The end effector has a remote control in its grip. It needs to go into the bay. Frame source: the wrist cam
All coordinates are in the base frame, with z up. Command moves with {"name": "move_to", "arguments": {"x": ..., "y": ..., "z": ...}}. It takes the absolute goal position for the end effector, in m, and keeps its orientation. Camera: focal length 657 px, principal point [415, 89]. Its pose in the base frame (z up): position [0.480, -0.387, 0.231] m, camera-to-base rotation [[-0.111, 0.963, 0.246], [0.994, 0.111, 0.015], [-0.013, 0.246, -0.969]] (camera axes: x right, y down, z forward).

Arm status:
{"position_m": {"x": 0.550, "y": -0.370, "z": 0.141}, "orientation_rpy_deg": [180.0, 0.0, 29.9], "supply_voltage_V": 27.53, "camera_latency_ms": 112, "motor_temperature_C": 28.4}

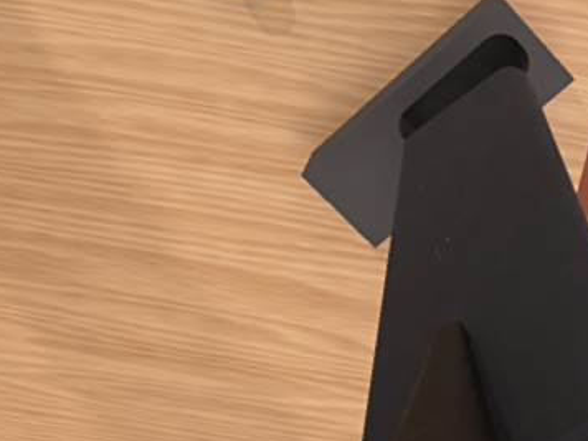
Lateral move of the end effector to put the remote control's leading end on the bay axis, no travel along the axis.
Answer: {"name": "move_to", "arguments": {"x": 0.545, "y": -0.372, "z": 0.141}}
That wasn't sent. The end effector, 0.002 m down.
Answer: {"name": "move_to", "arguments": {"x": 0.550, "y": -0.370, "z": 0.139}}
